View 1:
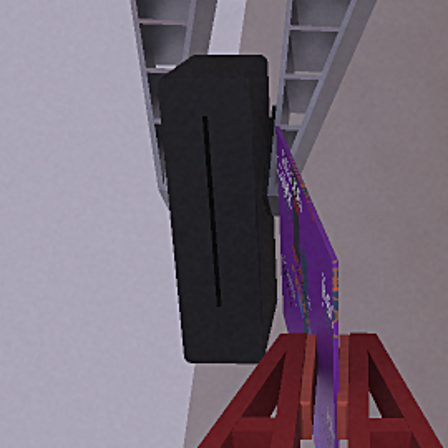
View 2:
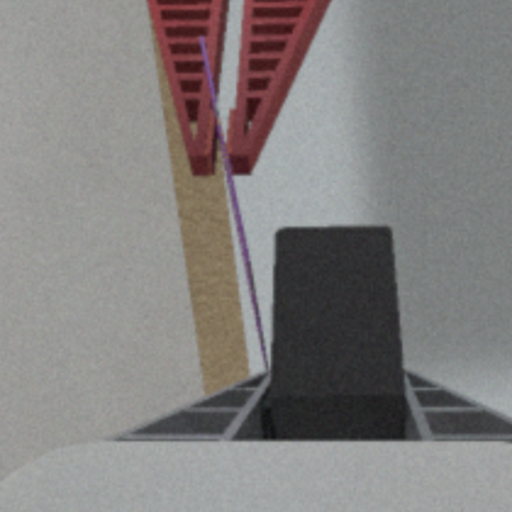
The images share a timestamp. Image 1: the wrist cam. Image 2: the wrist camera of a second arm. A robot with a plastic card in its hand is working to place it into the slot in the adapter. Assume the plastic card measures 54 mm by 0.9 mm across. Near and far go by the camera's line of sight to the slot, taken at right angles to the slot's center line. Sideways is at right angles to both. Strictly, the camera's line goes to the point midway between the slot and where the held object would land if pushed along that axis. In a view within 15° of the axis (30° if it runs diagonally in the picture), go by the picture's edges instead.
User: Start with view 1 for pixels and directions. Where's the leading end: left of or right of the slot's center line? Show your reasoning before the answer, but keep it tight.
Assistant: Leading end at (281, 224), slot at (212, 216)
Gap along the axis ≈ 0.7 mm
Pushed straight in, it lands at (281, 223)
Its miss has a component of 66.5 px right
Scale that way ≈ 3.75 px/mm
Offset = 66.5 / 3.75 = 17.7 mm
Answer: right
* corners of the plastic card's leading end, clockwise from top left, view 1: (275, 131), (279, 130), (286, 308), (282, 309)
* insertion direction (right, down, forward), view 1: [0.02, -0.40, 0.92]
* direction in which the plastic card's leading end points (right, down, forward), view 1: [-0.19, -0.41, 0.89]
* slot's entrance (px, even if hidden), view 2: (334, 333)
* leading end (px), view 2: (261, 336)
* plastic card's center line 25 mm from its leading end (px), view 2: (246, 263)
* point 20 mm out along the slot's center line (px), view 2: (332, 270)
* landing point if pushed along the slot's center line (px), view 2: (261, 338)
